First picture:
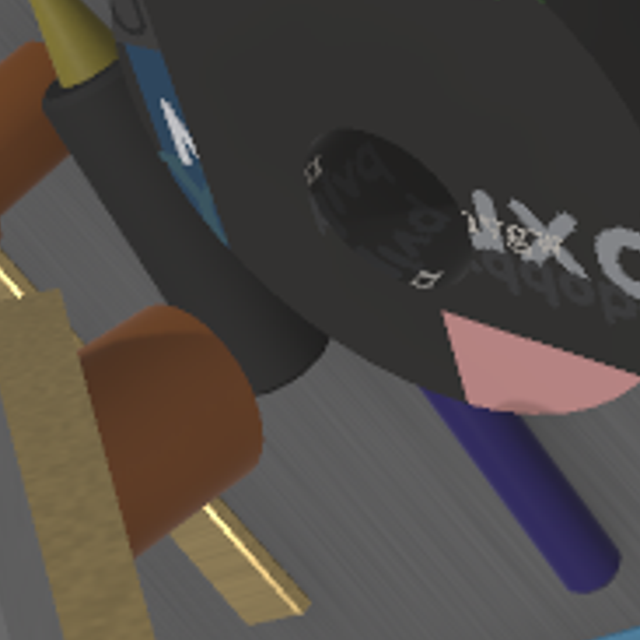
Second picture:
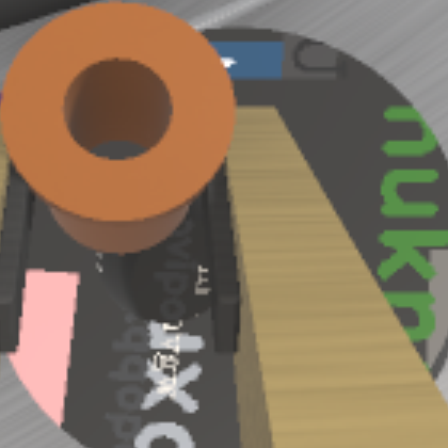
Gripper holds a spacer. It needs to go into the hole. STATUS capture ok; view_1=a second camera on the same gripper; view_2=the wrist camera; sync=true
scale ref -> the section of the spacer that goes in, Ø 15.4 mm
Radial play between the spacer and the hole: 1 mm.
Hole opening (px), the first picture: (386, 209)
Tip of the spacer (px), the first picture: (193, 391)
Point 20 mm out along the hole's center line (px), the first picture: (250, 357)
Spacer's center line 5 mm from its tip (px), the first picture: (149, 421)
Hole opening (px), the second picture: (167, 253)
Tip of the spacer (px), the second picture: (119, 183)
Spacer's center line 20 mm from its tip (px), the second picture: (117, 123)
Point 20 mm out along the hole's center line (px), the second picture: (131, 216)
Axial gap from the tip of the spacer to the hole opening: 24.9 mm
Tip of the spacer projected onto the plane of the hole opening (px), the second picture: (166, 233)
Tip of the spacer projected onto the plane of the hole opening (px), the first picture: (364, 206)
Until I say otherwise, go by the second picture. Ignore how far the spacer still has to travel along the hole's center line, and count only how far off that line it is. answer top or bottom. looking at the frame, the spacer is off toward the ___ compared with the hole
top
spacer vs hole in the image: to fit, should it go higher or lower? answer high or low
low
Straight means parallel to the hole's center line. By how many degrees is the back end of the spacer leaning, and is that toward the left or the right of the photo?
13°, toward the right.
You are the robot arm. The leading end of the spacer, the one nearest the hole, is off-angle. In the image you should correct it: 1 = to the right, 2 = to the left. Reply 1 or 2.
1
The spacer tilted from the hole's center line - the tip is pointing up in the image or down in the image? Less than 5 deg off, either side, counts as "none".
none
